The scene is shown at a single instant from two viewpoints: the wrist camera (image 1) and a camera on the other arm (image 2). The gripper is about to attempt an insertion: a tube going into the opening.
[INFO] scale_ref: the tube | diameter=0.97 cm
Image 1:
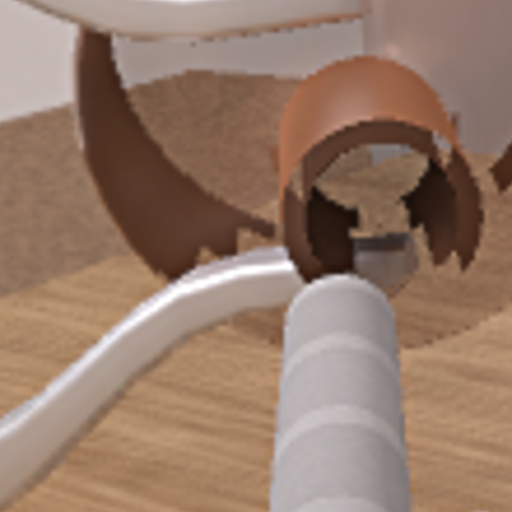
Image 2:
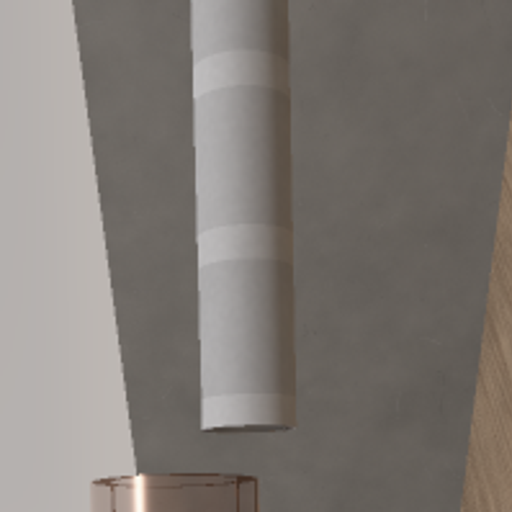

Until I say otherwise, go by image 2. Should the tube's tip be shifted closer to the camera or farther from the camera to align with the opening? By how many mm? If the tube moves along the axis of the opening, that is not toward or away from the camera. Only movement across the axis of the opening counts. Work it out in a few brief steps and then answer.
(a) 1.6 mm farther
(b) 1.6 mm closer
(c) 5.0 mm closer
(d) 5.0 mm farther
Image 2: tip at (249, 429), opening at (174, 481)
Image 1: tip at (340, 328), opening at (382, 218)
Let g be the gap along the axis, d the offset away from image 2's camera, and s the offset to the right in image 2
s ≈ 8.0 mm
In image 2 it looks 5.1 mm out along the axis: 1.0 g - 0.08 d = 5.1
In image 1 it looks -5.6 mm across the axis (right is positive): 1.0 d - 0.08 s = -5.6
Solving: g = 4.7 mm, d = -5.0 mm
=> d

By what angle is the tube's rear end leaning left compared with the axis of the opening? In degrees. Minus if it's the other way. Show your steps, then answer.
Tip at (249, 429)
30 mm back along its center line: (242, 128)
If it were straight, that would be at (243, 132)
The difference has a component of 0.9 px left
At about 9.86 px/mm, that's 0.9 / 9.86 = 0.1 mm
Its rear end leans asin(0.1 / 30) = 0° that way
=> 0

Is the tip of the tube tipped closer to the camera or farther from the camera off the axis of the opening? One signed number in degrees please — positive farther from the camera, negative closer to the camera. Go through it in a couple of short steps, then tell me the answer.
Tip at (249, 429)
30 mm back along its center line: (242, 128)
If it were straight, that would be at (243, 132)
The difference has a component of 4.5 px closer to the camera
At about 3.95 px/mm, that's 4.5 / 3.95 = 1.1 mm
Its rear end leans asin(1.1 / 30) = 2° that way, so its tip points farther from the camera
=> 2

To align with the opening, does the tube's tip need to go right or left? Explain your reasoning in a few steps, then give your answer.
Tip at (249, 429), opening at (174, 481)
Gap along the axis ≈ 4.8 mm
Pushed straight in, it lands at (250, 475)
Its miss has a component of 75.6 px right
Scale that way ≈ 9.45 px/mm
Offset = 75.6 / 9.45 = 8.0 mm
=> left
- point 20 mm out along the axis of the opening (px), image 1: (396, 284)
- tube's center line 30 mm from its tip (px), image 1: (340, 457)
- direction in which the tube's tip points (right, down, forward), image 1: [-0.04, -0.27, 0.96]
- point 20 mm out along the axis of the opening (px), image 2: (170, 293)
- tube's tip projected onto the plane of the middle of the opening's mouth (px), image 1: (338, 311)

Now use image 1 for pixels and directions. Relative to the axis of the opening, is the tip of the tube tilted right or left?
right
